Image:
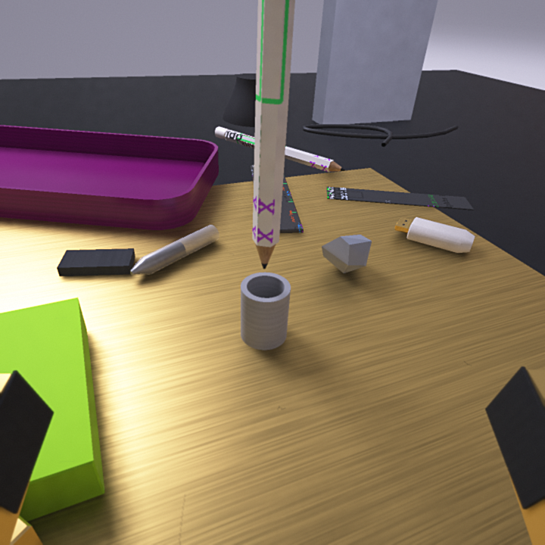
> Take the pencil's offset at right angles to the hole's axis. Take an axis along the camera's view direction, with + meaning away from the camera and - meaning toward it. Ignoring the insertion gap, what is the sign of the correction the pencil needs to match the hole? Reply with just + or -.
-

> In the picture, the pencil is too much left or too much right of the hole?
Too much left

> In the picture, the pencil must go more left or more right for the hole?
More right
